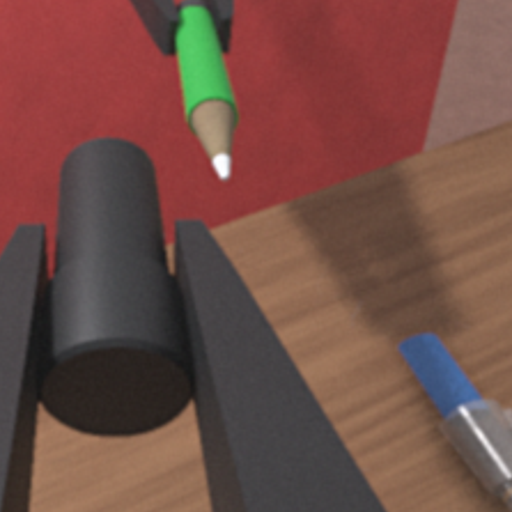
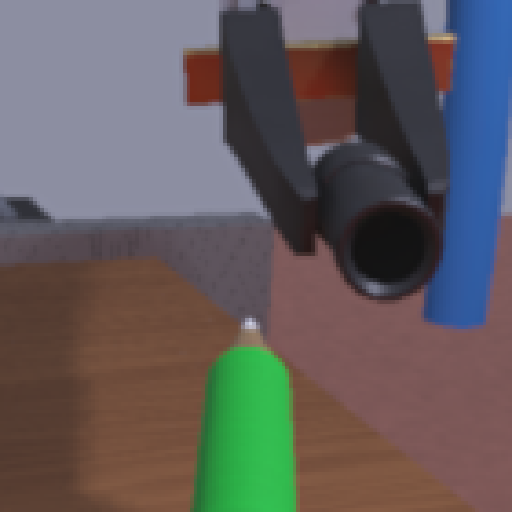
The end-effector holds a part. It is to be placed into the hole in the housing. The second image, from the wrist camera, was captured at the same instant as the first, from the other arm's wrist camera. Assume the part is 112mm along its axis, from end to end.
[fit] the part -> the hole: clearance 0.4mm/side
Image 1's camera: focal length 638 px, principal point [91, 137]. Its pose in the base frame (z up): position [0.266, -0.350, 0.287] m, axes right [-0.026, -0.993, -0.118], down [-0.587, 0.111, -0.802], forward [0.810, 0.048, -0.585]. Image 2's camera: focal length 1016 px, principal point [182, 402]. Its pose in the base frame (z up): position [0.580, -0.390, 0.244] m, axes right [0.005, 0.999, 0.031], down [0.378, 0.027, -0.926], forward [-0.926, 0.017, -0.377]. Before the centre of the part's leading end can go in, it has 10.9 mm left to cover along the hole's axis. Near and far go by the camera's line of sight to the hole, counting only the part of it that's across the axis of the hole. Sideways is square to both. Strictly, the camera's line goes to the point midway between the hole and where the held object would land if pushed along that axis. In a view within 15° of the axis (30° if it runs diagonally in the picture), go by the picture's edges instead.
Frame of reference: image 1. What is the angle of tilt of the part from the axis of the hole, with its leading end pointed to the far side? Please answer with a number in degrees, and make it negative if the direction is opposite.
-2.2
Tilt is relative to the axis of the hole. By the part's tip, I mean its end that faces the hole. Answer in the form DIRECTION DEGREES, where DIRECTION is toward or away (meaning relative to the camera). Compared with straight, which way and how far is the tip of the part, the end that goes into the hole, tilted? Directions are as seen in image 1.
toward 2.2
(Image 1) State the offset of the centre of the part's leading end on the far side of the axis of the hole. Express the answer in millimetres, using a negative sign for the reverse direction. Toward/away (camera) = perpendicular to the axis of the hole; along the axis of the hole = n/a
14.7
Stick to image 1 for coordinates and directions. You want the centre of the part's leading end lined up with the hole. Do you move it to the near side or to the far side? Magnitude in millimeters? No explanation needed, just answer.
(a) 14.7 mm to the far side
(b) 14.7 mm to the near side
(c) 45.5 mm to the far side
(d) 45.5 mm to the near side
b
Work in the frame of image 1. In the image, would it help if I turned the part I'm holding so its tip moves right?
Yes
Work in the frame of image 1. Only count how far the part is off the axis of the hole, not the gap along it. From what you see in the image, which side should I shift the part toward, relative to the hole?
The left
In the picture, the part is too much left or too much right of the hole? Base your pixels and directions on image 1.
Too much right
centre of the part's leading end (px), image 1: [225, 178]
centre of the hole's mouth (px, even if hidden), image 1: [107, 176]
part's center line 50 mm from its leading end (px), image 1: [206, 85]
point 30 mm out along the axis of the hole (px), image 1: [105, 107]
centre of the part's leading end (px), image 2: [249, 322]
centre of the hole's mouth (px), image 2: [390, 251]
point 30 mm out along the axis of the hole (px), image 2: [418, 299]
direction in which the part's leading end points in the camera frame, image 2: [0.07, -0.44, 0.89]
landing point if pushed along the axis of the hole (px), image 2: [247, 304]
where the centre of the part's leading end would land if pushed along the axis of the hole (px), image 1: [233, 206]
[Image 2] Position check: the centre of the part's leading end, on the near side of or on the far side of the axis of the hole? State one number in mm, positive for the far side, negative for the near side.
0.4
